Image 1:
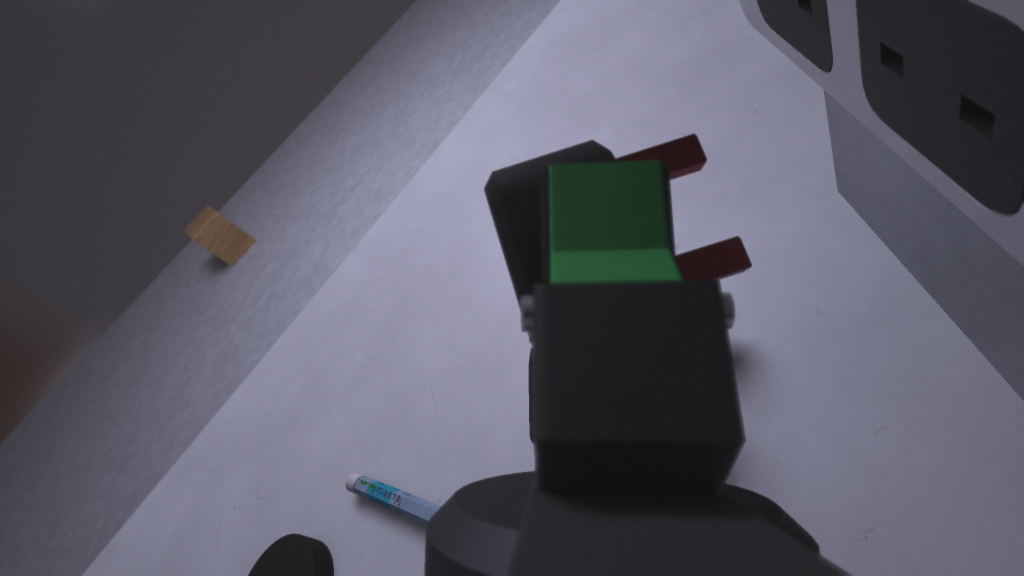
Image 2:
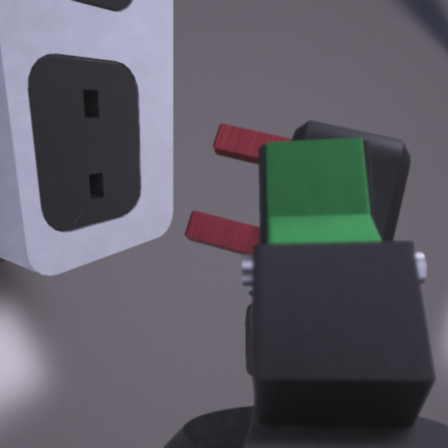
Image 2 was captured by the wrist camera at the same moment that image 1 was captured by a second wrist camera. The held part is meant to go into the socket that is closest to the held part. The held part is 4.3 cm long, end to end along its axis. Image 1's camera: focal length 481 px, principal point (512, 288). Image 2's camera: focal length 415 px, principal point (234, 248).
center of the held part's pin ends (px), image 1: (721, 201)
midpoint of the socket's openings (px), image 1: (929, 85)
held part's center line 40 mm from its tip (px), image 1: (522, 263)
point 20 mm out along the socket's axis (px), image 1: (805, 144)
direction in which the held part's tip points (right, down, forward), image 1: [0.95, -0.30, -0.03]
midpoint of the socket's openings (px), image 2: (94, 146)
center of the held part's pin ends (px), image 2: (203, 181)
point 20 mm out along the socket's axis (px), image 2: (148, 154)
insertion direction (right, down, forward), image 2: [-0.85, -0.22, 0.48]
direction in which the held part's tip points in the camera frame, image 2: [-0.96, -0.26, 0.15]
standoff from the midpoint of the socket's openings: 37 mm
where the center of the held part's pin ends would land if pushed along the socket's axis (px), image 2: (94, 161)
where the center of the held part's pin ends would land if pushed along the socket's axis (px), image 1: (945, 97)
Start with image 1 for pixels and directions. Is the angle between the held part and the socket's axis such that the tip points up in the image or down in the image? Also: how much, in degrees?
down, 8°
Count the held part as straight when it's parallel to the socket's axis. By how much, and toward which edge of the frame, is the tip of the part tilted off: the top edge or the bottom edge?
8° toward the bottom edge
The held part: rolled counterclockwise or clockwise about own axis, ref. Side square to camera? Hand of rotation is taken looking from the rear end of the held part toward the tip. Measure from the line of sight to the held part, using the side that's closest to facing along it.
counterclockwise
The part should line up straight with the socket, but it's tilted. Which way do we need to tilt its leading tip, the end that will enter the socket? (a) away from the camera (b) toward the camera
b
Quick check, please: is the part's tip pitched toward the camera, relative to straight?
No
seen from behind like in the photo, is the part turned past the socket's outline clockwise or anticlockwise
clockwise
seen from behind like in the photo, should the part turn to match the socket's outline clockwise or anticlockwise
anticlockwise
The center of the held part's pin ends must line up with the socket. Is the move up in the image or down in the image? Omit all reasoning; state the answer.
up
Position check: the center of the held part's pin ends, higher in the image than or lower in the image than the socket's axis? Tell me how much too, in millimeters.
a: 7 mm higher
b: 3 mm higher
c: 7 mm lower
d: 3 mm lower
d
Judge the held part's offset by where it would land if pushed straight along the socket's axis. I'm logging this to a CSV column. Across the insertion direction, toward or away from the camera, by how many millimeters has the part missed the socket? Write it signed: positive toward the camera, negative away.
3
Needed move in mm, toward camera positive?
-3 mm
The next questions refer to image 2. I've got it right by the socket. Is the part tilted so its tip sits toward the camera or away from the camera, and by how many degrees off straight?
Tip toward the camera, 20°
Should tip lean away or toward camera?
away
